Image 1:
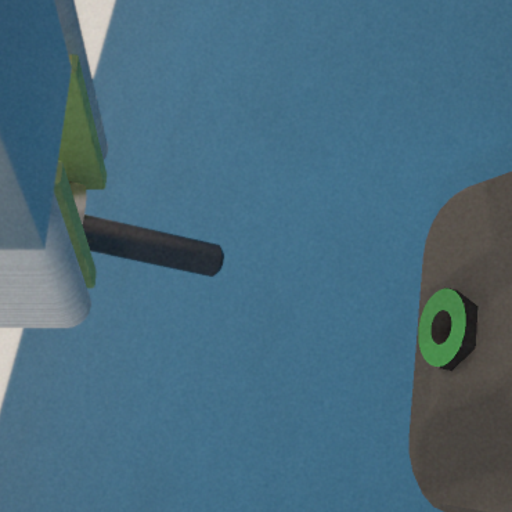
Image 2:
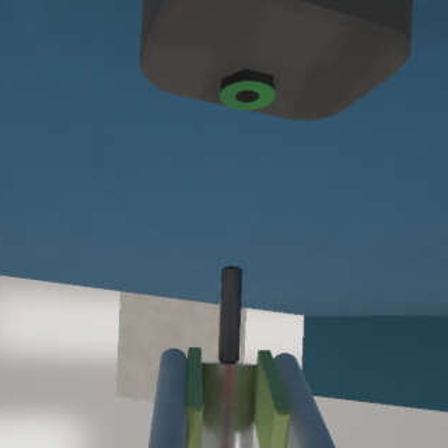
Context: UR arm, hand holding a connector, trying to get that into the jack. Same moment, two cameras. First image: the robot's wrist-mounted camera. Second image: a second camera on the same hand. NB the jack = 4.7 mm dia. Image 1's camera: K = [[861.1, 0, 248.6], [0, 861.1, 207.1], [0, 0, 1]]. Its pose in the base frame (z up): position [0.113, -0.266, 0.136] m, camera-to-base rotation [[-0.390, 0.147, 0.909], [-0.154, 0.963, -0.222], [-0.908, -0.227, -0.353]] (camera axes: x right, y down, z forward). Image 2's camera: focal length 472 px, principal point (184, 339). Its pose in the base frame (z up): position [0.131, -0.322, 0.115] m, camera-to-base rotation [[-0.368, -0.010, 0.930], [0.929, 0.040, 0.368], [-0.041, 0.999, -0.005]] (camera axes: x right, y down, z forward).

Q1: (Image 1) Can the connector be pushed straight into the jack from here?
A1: Not yet. Move the connector 2 mm toward the bottom of the picture. Then slide it straight in.
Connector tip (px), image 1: (219, 261)
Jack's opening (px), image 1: (441, 327)
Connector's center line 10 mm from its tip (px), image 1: (140, 244)
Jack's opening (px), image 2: (247, 96)
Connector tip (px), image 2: (232, 267)
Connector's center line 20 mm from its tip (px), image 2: (227, 373)
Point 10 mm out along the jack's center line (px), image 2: (245, 148)
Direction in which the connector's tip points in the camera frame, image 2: [0.04, -1.00, 0.00]
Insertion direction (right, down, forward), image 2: [0.04, -1.00, 0.01]
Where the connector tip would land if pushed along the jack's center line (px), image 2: (239, 92)
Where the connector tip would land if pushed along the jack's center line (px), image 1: (445, 312)
